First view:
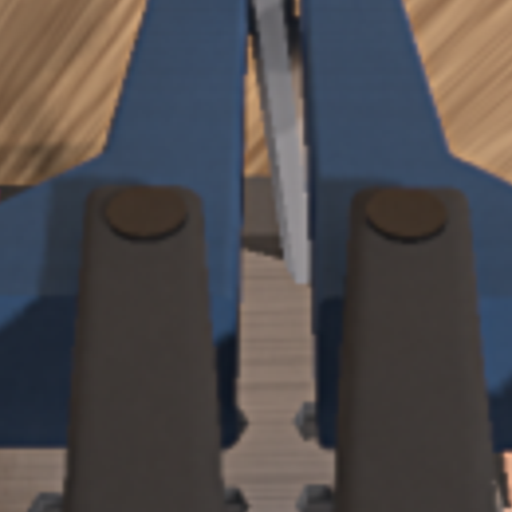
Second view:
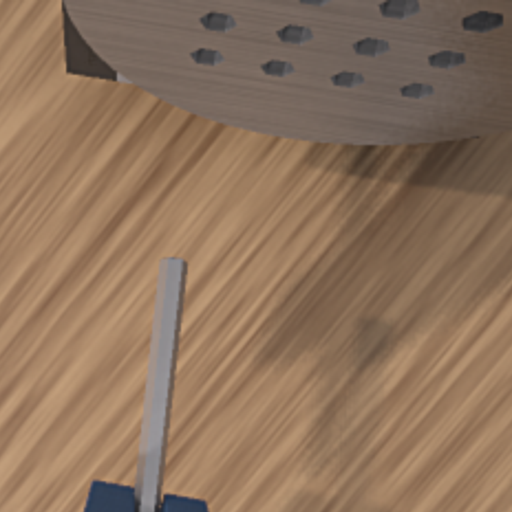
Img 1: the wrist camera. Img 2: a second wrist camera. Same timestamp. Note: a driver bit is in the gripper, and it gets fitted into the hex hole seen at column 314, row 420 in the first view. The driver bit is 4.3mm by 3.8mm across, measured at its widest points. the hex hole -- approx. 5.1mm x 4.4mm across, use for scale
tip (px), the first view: x=306, y=267
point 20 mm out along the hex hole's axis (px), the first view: x=308, y=343
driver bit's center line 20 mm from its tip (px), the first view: x=292, y=164
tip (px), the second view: x=174, y=260
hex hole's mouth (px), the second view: x=207, y=57
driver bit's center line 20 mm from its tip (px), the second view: x=159, y=392
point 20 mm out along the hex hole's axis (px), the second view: x=186, y=202
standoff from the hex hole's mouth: 27.2 mm
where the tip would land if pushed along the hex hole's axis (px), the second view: x=200, y=73
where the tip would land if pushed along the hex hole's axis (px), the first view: x=314, y=378
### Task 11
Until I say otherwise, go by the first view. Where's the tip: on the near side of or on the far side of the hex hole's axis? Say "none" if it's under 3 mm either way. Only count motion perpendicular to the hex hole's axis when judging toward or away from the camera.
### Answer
far side
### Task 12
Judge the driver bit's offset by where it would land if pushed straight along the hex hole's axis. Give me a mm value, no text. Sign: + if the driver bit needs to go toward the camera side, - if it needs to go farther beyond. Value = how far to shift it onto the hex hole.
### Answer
5.0
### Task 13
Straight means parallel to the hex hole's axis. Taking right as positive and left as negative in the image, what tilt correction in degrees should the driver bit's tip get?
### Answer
-2°
